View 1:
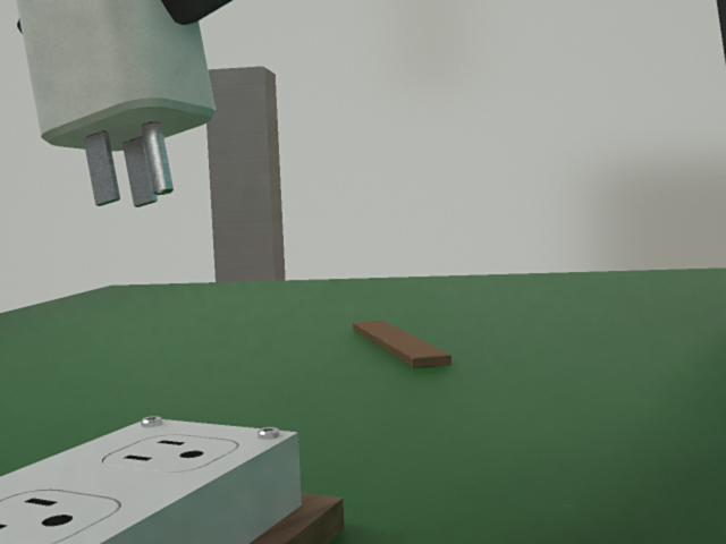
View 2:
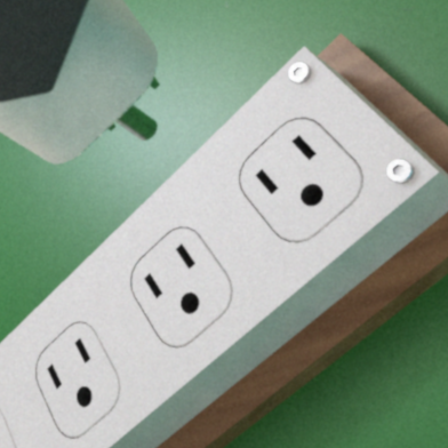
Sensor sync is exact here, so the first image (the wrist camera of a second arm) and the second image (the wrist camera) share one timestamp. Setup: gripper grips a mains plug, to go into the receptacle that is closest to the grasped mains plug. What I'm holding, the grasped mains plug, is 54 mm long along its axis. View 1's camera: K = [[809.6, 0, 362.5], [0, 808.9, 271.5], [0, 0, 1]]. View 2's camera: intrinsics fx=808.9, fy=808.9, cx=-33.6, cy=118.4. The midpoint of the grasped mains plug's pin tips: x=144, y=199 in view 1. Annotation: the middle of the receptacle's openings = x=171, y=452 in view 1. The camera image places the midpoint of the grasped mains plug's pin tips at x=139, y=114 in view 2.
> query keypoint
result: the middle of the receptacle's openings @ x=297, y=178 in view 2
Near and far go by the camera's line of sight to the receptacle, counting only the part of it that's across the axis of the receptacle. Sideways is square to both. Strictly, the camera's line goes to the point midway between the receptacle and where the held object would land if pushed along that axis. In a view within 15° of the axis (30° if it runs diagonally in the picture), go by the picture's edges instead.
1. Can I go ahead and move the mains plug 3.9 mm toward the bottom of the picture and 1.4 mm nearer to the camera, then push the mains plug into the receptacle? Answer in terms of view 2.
Not yet. That move goes the wrong way. Tilt the mains plug's tail end 6.3° toward the bottom of the picture and 9.6° nearer to the camera, pivoting on its tip. Move the mains plug 3.9 mm toward the top of the picture and 1.4 mm nearer to the camera. Then guide it straight in.
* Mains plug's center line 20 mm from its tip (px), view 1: x=128, y=115
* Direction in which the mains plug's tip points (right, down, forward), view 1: [0.19, 0.98, -0.04]
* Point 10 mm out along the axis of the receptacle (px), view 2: x=277, y=167
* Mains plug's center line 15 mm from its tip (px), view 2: x=90, y=79
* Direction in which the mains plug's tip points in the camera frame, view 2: [0.75, 0.46, 0.48]
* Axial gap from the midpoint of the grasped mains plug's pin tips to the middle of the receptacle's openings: 61.5 mm
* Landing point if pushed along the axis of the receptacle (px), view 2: x=284, y=189
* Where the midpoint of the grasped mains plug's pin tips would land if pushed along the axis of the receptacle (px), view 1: x=160, y=457

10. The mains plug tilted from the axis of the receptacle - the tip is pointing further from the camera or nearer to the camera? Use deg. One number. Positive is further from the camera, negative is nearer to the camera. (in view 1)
-9.3

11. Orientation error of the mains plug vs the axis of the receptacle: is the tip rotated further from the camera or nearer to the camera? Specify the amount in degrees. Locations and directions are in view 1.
Nearer, 9.3°
